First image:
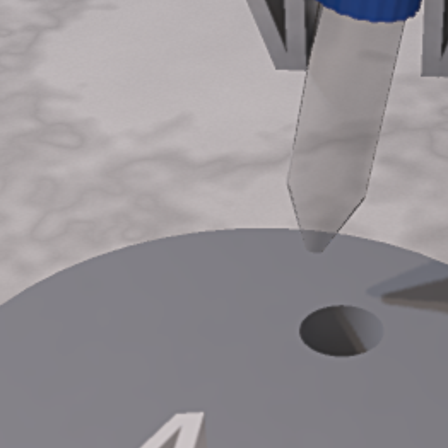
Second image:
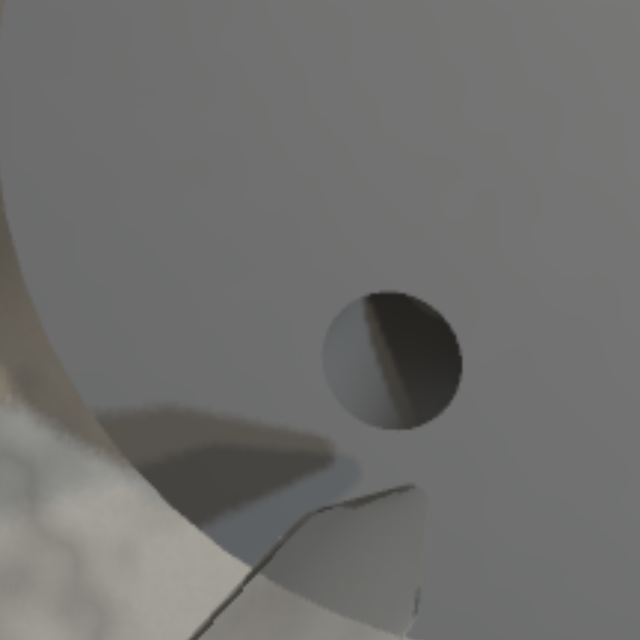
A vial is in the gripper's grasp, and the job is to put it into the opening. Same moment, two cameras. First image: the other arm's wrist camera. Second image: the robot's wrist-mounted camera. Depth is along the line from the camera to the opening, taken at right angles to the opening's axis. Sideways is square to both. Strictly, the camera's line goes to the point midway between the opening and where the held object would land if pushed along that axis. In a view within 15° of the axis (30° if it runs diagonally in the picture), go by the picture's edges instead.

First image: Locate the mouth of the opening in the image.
(341, 330)
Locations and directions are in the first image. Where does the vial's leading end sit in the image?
(314, 247)
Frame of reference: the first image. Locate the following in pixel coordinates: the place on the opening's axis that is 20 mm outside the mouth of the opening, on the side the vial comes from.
(342, 197)
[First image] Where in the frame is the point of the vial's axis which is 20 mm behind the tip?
(342, 108)
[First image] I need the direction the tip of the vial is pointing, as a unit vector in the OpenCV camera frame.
[-0.16, 0.73, 0.66]
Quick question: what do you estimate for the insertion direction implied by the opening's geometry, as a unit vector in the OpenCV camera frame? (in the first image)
[0.01, 0.74, 0.67]
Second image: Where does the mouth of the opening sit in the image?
(391, 361)
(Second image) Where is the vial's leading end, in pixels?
(412, 501)
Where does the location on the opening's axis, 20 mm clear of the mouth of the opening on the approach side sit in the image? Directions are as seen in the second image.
(294, 512)
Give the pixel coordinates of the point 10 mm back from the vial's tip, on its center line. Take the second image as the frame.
(340, 590)
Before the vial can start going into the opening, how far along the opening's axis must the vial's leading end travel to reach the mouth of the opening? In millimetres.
8.7 mm
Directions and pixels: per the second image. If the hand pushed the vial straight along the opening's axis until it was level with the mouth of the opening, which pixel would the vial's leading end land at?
(445, 436)
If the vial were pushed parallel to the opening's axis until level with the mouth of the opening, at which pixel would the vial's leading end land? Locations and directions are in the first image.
(314, 302)
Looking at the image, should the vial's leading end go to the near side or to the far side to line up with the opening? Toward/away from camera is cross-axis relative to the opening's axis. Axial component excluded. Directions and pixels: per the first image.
near side
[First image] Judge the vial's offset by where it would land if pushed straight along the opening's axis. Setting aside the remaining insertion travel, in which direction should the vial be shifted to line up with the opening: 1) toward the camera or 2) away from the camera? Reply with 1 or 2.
1
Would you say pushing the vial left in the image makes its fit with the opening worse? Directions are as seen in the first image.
Yes
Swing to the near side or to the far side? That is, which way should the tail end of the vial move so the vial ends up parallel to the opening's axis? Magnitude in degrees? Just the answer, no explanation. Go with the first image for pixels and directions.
0°
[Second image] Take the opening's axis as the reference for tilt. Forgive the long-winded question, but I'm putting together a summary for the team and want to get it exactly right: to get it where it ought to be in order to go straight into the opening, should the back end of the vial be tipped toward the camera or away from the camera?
Toward
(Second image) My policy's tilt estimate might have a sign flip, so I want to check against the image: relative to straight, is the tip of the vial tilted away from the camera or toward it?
The tip is tilted toward the camera.
